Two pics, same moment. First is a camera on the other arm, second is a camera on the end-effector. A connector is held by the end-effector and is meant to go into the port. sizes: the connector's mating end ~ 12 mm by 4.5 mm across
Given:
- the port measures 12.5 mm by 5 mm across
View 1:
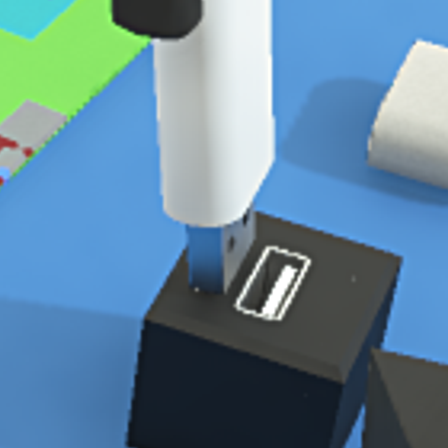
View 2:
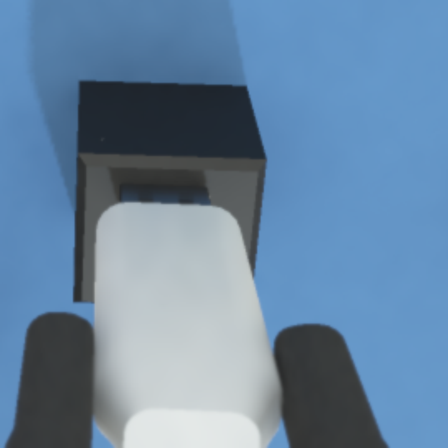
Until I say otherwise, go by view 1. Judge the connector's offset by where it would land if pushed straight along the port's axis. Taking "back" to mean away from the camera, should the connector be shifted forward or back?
forward
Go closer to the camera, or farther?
Closer.
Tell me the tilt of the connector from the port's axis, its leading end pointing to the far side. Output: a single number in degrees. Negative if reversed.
-0.9
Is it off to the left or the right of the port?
left
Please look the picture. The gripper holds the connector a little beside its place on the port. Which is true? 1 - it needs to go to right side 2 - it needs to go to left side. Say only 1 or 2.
1
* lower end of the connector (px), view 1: x=222, y=264
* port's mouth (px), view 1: x=273, y=283
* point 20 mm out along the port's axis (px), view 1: x=297, y=153
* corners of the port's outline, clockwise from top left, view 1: x=269, y=248, x=307, y=260, x=276, y=320, x=237, y=307
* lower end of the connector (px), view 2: x=162, y=199
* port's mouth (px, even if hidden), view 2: x=160, y=237
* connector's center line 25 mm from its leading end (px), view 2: x=173, y=288
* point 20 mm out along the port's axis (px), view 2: x=169, y=332
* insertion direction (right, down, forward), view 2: [0.03, -0.40, 0.92]
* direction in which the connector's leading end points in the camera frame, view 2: [0.05, -0.24, 0.97]
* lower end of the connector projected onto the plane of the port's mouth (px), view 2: x=162, y=197
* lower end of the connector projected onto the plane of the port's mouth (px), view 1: x=221, y=267
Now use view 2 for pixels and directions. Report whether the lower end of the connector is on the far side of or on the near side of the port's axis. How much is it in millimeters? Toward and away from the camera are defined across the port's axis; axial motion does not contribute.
6.5 mm to the near side
